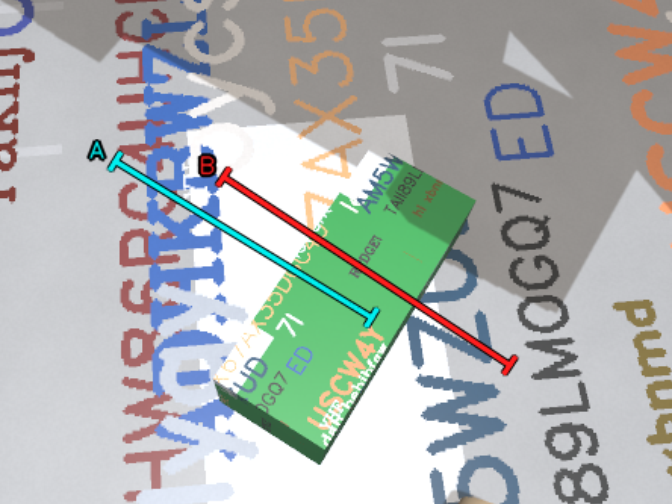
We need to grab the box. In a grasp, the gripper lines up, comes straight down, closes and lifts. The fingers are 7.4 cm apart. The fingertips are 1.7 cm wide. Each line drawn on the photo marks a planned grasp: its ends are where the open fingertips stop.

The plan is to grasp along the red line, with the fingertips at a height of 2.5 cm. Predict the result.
The fingers miss it, and close on air.
